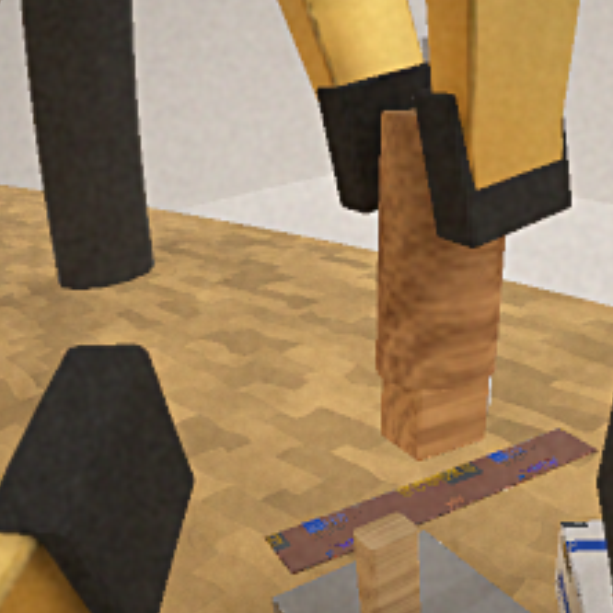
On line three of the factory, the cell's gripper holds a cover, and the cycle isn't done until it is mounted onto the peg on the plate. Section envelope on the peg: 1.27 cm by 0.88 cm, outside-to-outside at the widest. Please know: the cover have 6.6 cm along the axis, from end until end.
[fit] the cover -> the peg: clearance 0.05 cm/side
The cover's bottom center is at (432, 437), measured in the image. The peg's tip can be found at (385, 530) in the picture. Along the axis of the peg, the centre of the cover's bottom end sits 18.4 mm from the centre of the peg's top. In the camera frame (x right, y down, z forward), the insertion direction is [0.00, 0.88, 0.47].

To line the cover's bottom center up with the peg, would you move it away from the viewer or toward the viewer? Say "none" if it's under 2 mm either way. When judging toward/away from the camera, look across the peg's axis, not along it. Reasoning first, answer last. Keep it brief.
Bottom at (432, 437), peg at (385, 530)
Gap along the axis ≈ 18.4 mm
Pushed straight on, it lands at (433, 508)
Its miss has a component of 20.1 px away from the viewer
Scale that way ≈ 2.69 px/mm
Offset = 20.1 / 2.69 = 7.5 mm
=> toward
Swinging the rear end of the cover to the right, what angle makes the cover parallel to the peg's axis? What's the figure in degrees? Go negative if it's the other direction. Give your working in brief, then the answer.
Bottom at (432, 437)
30 mm back along its center line: (439, 300)
If it were straight, that would be at (431, 302)
The difference has a component of 8.2 px to the right
At about 5.17 px/mm, that's 8.2 / 5.17 = 1.6 mm
Its rear end leans asin(1.6 / 30) = 3° that way, so its bottom points to the left
=> -3
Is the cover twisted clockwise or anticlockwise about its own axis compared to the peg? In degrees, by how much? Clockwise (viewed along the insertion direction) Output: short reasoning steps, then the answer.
Across its bottom, its midline runs from (397, 448) to (465, 426)
Matched to the peg, that would run from (398, 448) to (465, 426)
So it's rolled about 1° clockwise
=> 1° clockwise
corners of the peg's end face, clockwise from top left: (349, 531), (397, 510), (421, 529), (372, 551)
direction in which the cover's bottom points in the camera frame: [-0.05, 0.90, 0.44]
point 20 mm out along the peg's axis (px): (380, 450)
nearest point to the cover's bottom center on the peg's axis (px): (381, 457)
